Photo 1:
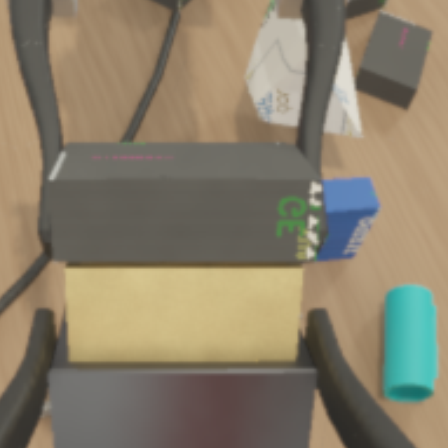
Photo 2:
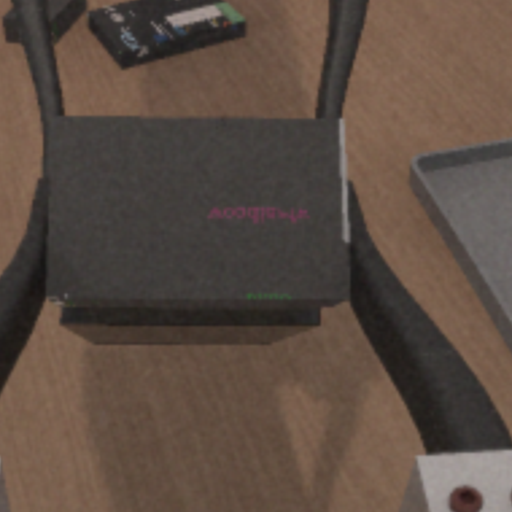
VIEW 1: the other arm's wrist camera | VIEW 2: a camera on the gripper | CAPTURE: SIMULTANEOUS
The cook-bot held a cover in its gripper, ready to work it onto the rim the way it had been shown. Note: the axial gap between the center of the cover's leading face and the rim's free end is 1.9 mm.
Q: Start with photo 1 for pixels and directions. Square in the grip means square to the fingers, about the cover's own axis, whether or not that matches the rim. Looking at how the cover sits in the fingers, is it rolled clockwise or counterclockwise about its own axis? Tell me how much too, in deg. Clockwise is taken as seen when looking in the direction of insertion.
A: 0 degrees

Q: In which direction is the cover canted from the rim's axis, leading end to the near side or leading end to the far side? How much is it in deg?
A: 0 degrees

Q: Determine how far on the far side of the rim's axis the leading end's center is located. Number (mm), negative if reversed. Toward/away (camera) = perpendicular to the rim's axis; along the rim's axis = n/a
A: 0

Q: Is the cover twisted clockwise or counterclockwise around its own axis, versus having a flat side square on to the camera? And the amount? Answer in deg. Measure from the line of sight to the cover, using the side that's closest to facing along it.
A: 2 degrees counterclockwise
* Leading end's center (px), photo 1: (182, 235)
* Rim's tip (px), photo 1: (182, 244)
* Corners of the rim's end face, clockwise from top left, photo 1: (77, 224), (282, 224), (303, 268), (64, 268)
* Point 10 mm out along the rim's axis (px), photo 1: (183, 198)
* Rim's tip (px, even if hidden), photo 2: (194, 225)
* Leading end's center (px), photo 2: (195, 224)
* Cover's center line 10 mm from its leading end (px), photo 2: (197, 213)
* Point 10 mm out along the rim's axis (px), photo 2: (197, 215)
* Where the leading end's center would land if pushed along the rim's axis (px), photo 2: (194, 226)
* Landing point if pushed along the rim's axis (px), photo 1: (182, 244)
